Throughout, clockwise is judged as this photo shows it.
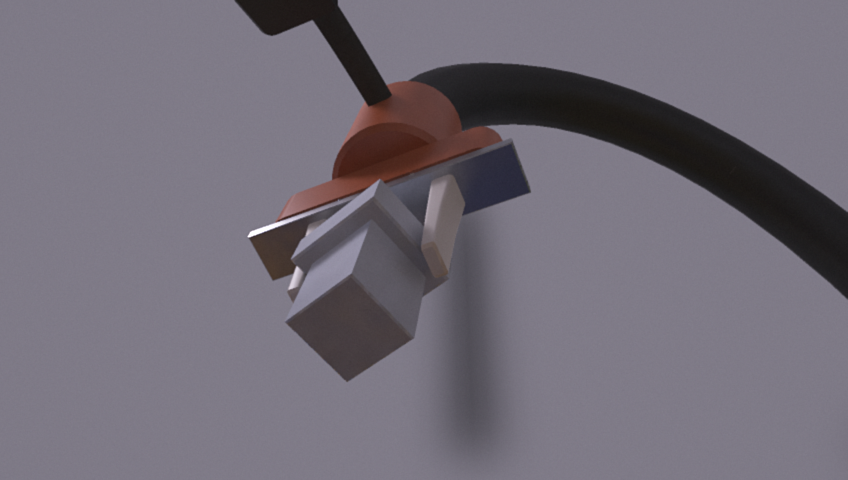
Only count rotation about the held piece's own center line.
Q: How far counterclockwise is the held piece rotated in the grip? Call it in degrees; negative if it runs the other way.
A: 18

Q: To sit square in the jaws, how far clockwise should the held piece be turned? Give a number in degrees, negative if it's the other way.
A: 18

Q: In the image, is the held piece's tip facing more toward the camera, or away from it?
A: Toward
